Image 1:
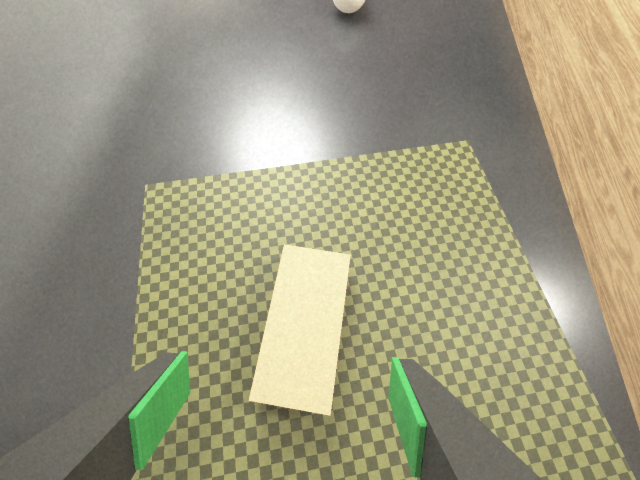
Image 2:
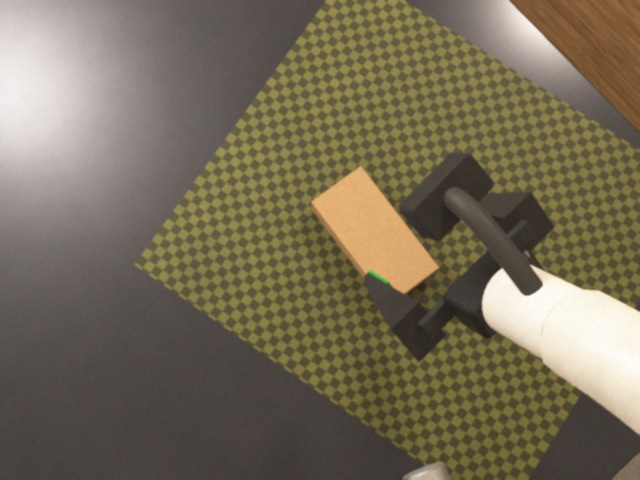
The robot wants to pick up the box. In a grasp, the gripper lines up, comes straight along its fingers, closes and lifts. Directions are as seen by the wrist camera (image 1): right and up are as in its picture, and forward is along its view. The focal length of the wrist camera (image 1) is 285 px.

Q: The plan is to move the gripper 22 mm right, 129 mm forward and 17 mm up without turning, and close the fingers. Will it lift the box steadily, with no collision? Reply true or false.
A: false

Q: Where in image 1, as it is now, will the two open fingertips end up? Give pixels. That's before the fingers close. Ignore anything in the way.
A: (287, 278) and (377, 281)

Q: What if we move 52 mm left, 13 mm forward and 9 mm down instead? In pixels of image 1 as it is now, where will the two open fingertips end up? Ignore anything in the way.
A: (80, 380) and (258, 385)

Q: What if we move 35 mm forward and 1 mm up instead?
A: (222, 337) and (372, 341)
